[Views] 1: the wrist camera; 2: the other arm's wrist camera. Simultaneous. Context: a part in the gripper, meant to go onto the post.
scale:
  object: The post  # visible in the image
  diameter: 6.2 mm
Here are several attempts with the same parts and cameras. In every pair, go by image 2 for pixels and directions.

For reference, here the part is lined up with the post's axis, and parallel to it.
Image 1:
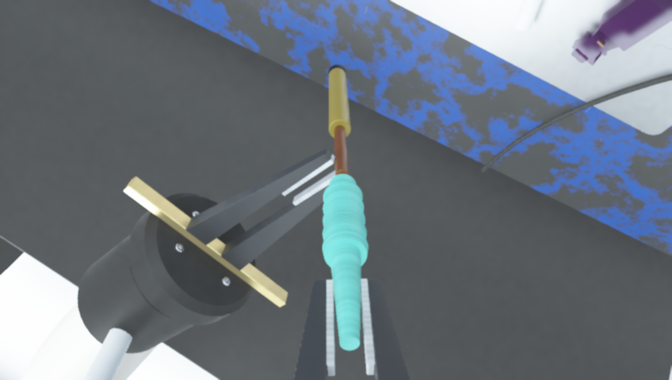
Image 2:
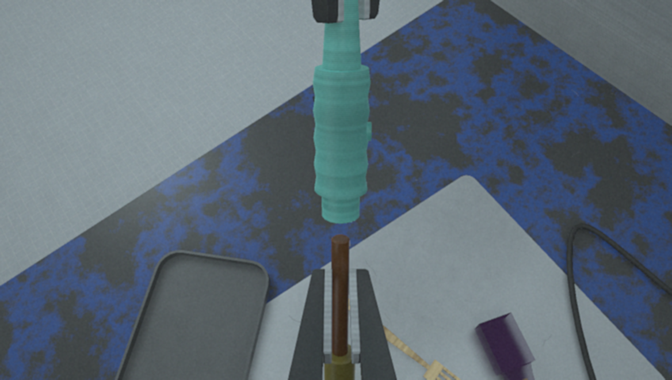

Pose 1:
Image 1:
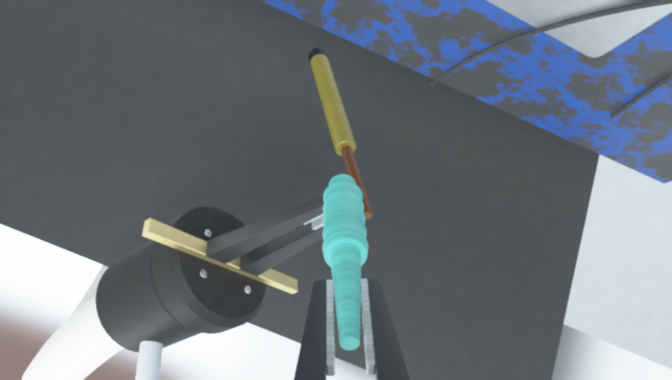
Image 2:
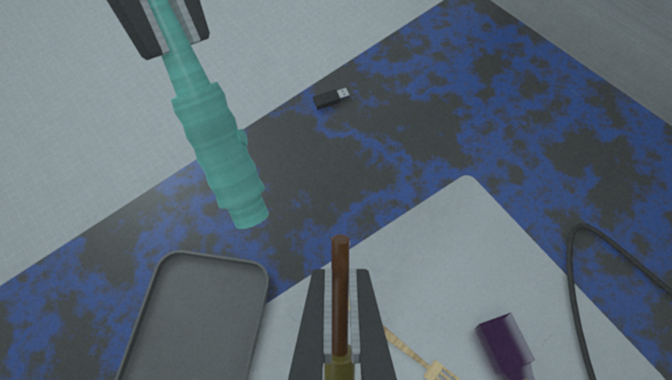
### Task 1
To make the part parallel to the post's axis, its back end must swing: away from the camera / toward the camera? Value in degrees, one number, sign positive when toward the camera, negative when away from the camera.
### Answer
5

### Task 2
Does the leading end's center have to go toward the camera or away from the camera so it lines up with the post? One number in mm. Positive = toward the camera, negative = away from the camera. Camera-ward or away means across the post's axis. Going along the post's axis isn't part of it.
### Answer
11.0

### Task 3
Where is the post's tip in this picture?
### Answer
[340, 238]

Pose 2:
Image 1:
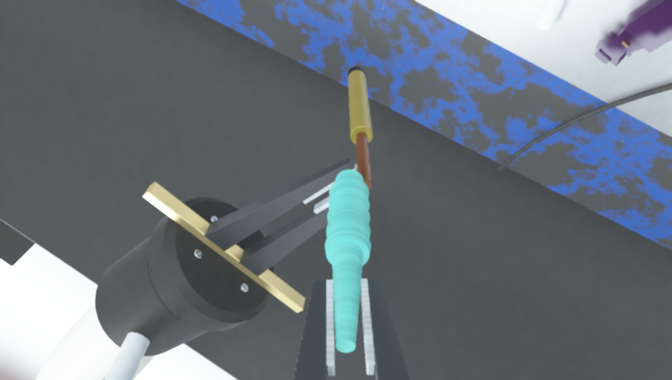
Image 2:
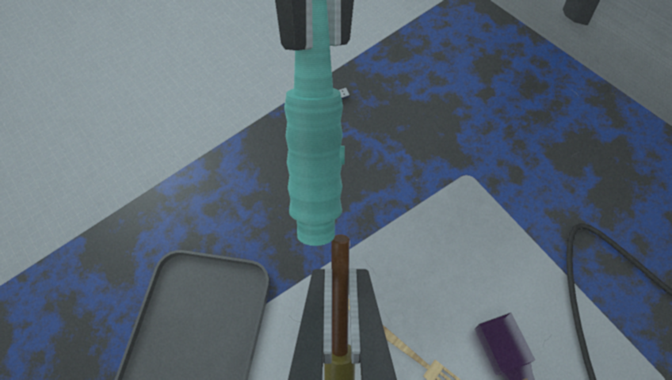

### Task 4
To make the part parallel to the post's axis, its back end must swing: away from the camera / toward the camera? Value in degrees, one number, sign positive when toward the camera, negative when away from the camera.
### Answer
-2

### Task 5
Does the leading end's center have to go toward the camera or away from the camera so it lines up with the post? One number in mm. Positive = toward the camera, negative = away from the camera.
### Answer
-2.6

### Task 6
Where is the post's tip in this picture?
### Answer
[340, 238]

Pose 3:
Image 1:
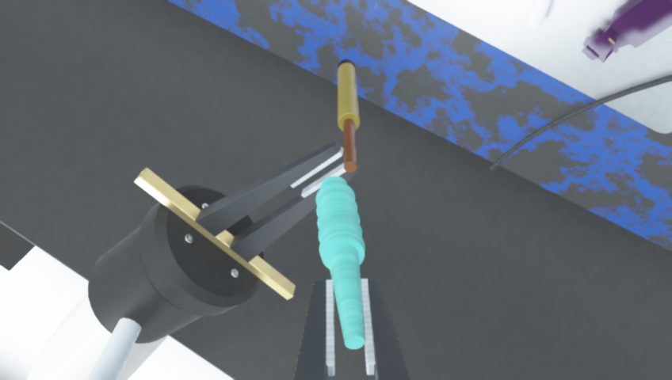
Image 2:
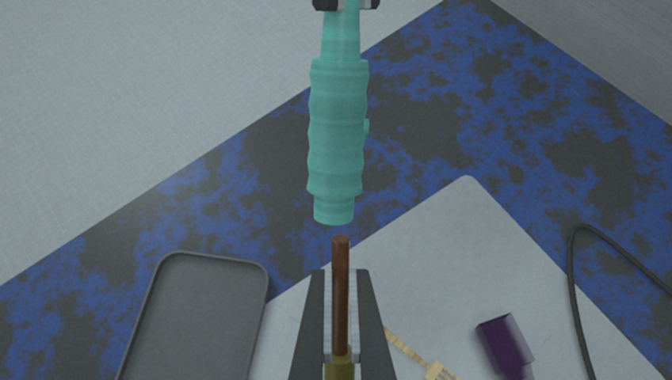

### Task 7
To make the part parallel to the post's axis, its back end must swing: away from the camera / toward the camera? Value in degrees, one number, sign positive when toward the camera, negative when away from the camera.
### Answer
4

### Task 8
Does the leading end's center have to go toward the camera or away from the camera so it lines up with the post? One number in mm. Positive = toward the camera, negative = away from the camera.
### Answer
-8.1

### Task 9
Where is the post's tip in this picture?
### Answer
[340, 238]
